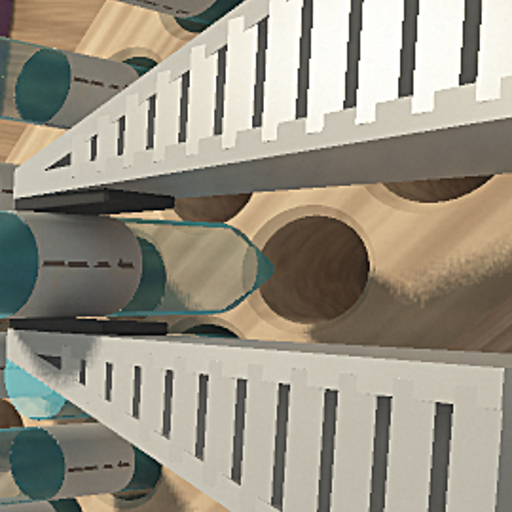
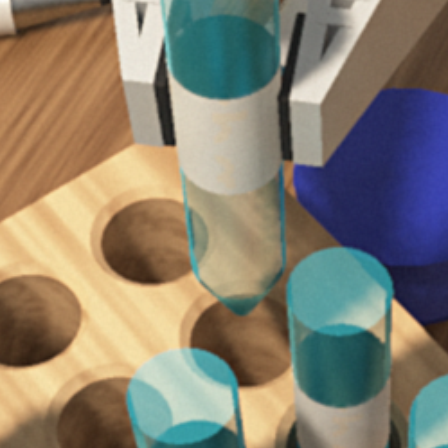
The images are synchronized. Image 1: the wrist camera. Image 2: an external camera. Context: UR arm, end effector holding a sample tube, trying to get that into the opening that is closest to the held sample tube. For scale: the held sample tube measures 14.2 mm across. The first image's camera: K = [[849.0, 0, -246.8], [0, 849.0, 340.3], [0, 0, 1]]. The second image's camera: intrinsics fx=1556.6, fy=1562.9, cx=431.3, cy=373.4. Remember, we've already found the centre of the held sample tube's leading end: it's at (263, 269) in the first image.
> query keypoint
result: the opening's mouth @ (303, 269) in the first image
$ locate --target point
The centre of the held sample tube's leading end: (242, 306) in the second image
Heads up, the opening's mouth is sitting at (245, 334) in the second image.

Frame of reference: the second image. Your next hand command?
It's lined up and straight, so guide it straight in.
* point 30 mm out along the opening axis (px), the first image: (186, 262)
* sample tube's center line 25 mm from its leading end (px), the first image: (160, 267)
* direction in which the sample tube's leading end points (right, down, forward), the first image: [0.89, -0.03, 0.46]
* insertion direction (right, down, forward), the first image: [0.89, 0.00, 0.46]
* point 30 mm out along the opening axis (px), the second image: (231, 223)
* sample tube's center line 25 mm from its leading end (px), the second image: (235, 210)
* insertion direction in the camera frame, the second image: [-0.04, 0.52, 0.85]
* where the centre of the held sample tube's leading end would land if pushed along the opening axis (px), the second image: (246, 339)
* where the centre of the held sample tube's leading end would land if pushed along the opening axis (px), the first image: (298, 271)
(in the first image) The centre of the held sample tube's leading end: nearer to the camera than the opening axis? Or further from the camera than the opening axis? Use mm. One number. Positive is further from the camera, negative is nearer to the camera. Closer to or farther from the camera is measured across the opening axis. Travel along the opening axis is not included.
0.9
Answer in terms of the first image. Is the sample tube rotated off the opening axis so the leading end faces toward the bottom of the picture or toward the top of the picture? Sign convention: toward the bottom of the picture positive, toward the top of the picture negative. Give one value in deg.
-2
